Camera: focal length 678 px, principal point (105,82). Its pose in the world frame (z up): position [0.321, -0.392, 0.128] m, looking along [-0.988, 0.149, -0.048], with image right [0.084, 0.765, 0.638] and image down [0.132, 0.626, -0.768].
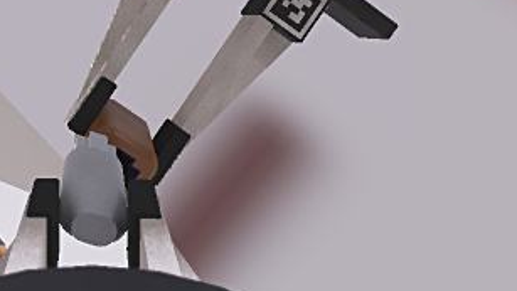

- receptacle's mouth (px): (114,170)
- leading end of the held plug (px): (92,150)
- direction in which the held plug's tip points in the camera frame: [-0.02, -0.23, 0.97]
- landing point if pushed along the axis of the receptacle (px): (92,148)
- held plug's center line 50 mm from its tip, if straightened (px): (91,223)

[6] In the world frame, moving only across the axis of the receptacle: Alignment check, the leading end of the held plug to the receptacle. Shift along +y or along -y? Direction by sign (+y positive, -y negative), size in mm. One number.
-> +9.3

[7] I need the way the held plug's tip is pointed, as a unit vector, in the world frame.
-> [-0.99, -0.01, 0.11]

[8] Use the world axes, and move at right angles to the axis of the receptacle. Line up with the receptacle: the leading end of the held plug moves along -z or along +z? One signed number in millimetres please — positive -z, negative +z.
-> +1.2

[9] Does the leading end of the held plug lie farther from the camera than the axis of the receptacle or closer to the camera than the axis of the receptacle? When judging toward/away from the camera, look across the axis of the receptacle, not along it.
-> closer

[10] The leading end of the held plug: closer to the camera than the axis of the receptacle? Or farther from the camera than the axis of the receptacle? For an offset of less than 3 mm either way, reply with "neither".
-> closer

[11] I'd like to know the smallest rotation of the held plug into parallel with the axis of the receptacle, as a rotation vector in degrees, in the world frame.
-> [0, 0, -1]

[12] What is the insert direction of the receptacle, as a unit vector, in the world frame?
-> [-0.99, 0.00, 0.11]

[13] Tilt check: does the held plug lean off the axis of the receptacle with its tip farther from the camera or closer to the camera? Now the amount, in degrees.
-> 0 deg

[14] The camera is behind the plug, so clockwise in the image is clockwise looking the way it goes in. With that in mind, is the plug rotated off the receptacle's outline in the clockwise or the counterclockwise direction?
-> It's rotated off in the counterclockwise direction.

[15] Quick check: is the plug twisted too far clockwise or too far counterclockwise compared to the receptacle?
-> counterclockwise
